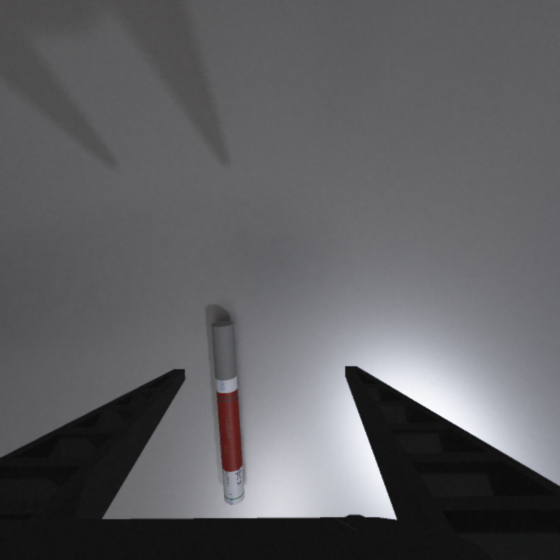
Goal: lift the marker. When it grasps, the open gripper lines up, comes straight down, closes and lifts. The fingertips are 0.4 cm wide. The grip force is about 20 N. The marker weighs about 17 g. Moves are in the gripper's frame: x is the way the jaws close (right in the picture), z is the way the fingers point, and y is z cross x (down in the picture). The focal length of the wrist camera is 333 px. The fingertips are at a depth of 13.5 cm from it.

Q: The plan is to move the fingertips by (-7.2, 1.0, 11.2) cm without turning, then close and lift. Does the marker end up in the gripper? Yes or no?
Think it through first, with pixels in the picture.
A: Open fingertips: (135, 326) and (222, 325)
Their height above the table: 0.4 cm
Way in: a finger hits the marker at (220, 326).
Answer: No
